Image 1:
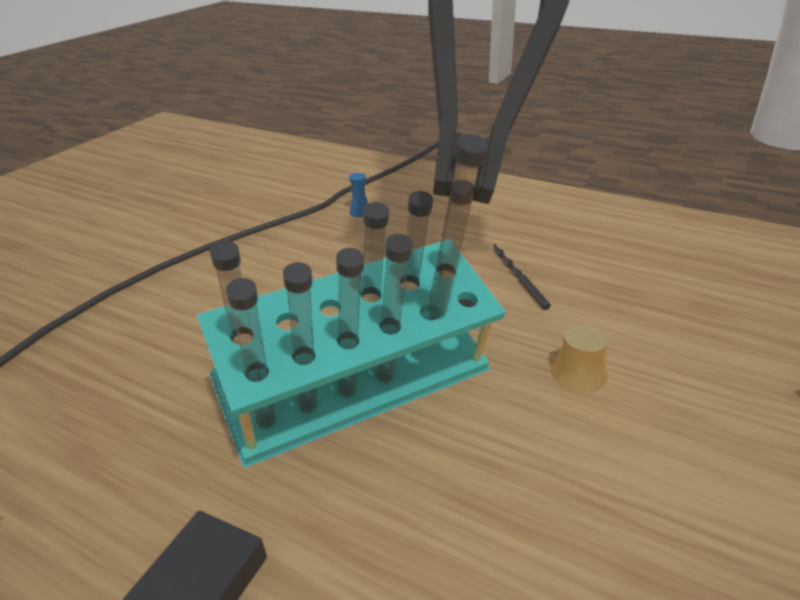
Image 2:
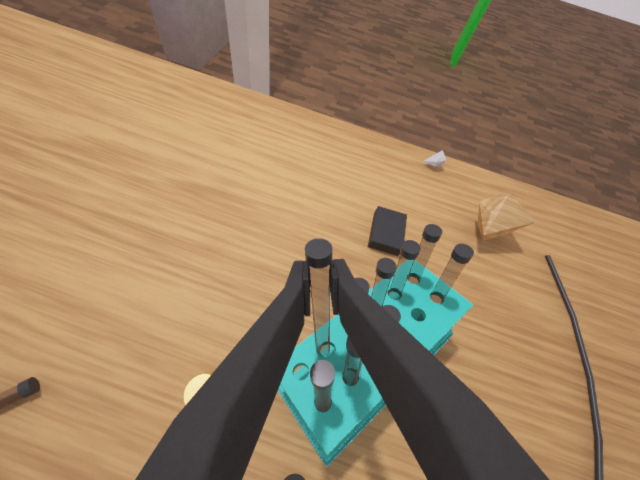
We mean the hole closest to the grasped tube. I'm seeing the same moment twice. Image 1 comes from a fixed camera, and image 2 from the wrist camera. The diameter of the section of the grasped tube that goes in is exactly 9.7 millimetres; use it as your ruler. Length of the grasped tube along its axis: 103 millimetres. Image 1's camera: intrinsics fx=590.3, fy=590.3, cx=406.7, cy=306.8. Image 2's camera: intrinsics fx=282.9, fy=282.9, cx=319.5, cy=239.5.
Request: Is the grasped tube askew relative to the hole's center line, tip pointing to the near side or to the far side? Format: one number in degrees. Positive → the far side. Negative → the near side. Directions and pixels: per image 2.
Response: -2
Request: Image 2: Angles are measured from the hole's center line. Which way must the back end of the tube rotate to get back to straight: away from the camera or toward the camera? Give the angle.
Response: Toward the camera, 2°
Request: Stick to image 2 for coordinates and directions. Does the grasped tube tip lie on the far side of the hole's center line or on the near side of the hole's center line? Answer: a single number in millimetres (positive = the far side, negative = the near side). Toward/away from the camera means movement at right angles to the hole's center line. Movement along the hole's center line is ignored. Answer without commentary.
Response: -1.0
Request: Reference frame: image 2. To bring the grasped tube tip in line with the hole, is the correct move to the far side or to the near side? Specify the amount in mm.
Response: far side, 1.0 mm
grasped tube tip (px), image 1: (436, 310)
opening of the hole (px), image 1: (430, 312)
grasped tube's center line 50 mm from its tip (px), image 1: (451, 242)
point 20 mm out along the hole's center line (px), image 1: (434, 286)
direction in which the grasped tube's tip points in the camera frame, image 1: [-0.09, 0.62, 0.78]
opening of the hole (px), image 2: (327, 349)
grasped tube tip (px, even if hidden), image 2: (322, 349)
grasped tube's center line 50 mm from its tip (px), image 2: (321, 312)
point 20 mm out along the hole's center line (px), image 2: (327, 337)
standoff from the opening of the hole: 1.5 mm
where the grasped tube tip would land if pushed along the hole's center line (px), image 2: (322, 350)
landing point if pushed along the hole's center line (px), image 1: (436, 312)
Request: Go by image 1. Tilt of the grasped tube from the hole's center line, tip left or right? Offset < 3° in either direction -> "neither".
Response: neither
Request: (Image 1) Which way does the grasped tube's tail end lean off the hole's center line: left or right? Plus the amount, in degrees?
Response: right, 1°
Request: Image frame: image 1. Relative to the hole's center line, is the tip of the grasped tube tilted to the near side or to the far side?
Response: far side
